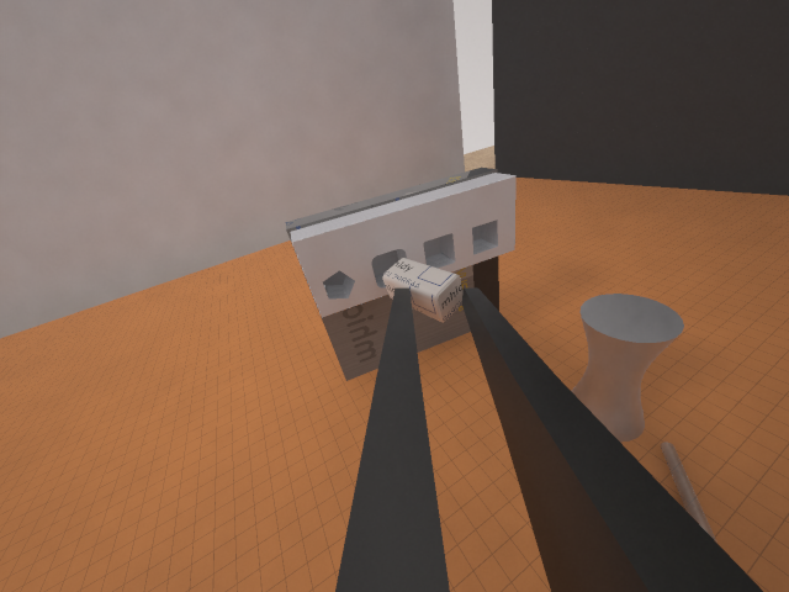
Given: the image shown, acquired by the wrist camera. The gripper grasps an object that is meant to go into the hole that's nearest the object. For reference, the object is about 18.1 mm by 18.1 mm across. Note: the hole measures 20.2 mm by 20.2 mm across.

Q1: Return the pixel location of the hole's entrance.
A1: [391, 268]
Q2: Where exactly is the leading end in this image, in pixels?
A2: [397, 278]
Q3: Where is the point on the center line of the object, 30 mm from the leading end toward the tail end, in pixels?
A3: [441, 295]
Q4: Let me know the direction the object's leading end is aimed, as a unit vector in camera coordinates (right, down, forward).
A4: [-0.68, -0.30, 0.67]
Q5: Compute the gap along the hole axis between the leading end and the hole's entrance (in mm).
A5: 9 mm
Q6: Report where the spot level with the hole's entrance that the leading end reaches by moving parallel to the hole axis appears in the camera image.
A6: [391, 272]
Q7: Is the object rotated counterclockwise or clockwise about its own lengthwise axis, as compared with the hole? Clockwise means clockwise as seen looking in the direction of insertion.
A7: counterclockwise
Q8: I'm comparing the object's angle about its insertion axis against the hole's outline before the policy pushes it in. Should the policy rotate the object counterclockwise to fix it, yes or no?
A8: No.
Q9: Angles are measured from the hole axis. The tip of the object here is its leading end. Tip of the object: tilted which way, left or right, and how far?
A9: 23.6° to the left
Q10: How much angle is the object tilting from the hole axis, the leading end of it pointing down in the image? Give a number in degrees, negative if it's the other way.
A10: 2.1
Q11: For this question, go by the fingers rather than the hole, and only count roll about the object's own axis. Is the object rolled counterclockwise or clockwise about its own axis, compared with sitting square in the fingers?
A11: counterclockwise
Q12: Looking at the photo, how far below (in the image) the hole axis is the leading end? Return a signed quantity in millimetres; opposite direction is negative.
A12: 2
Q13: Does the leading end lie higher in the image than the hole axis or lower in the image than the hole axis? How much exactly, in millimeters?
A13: lower, 2 mm
